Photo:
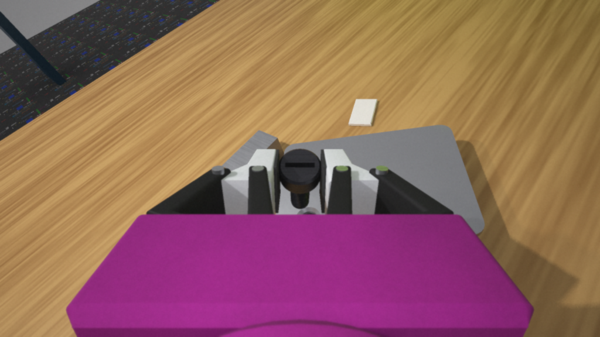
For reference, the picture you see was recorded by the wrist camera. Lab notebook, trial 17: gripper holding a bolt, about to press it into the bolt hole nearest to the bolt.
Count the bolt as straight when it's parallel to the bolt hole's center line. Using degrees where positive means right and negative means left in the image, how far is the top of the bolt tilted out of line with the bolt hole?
10°
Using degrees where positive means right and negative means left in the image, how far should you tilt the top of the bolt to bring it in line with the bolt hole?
-10°
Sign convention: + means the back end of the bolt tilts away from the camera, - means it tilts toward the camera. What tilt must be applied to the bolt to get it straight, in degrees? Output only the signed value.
+14
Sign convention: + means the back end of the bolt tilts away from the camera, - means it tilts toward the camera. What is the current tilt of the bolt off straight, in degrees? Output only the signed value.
-14
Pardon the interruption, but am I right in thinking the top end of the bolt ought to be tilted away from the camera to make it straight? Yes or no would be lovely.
Yes
